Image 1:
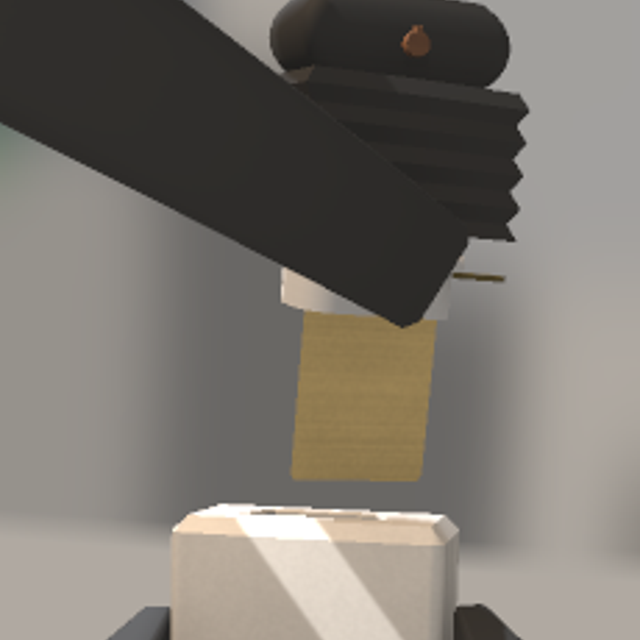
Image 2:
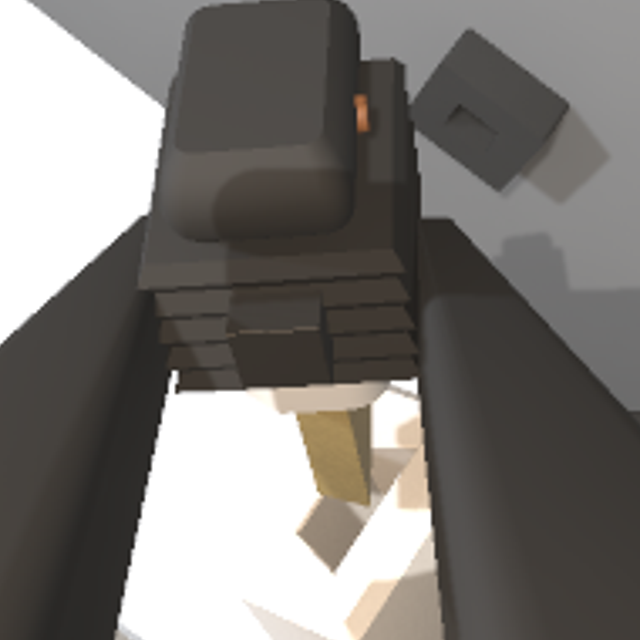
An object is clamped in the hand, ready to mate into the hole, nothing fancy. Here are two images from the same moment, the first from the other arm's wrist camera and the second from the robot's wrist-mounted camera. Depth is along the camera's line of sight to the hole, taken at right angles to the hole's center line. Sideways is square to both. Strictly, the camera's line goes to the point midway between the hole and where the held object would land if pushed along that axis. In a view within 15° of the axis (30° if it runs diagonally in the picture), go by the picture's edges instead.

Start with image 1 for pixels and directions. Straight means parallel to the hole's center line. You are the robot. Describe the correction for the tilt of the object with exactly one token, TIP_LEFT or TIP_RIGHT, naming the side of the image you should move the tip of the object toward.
TIP_RIGHT

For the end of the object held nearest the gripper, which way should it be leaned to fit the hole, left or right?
left

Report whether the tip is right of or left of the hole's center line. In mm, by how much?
Right, 3.6 mm

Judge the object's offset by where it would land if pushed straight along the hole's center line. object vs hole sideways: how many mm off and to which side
3.6 mm, right

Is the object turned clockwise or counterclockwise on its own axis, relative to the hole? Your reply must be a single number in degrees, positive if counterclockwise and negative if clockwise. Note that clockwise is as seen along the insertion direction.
32

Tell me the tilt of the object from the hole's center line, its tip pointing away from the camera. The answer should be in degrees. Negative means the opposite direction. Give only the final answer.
8

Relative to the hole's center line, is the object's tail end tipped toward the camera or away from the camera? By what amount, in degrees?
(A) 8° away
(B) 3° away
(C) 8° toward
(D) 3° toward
C

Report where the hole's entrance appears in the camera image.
[319, 514]

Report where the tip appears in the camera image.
[348, 475]

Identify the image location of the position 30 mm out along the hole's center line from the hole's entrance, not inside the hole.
[325, 280]

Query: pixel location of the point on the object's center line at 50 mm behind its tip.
[384, 83]

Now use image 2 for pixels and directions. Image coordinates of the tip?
[346, 450]

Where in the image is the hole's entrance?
[351, 497]

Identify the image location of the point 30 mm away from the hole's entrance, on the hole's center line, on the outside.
[272, 352]

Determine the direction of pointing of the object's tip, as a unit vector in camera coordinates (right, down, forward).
[0.10, 0.76, 0.64]

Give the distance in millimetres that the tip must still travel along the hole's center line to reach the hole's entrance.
5.1 mm

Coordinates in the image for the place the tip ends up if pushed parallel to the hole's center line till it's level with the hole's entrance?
[358, 472]

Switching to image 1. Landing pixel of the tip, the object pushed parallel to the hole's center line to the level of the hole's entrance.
[347, 514]
